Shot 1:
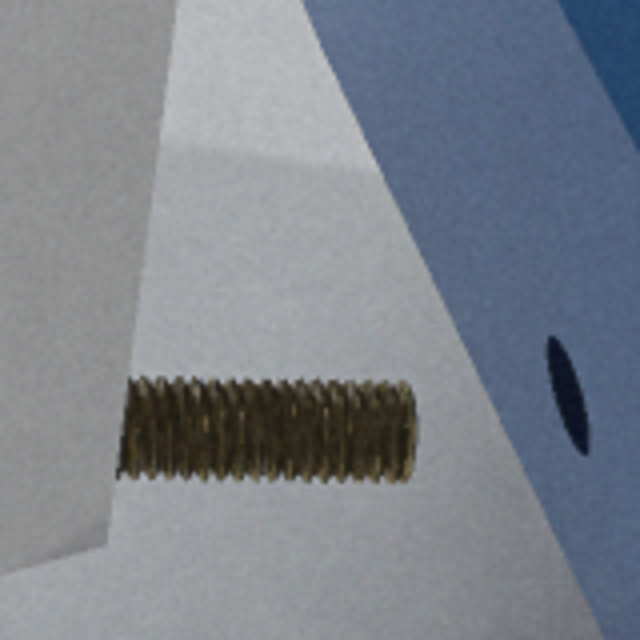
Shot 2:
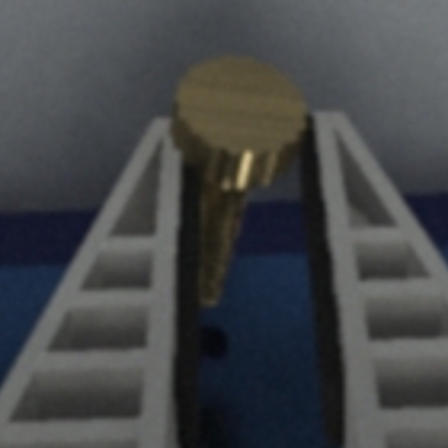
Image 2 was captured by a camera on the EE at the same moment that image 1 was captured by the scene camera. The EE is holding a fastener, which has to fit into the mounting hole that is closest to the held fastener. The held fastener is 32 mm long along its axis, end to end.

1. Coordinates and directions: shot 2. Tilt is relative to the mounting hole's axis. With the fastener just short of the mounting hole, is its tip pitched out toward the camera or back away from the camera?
Back away from the camera
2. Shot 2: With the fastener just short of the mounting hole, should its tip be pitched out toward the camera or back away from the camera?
Out toward the camera
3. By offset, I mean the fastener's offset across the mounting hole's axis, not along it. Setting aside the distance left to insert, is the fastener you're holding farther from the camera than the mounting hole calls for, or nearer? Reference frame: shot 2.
Nearer
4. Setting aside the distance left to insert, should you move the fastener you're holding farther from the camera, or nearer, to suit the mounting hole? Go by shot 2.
Farther
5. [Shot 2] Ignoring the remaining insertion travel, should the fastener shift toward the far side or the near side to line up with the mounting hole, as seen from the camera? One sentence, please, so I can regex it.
It should shift toward the far side.
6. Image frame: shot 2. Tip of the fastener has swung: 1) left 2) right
1
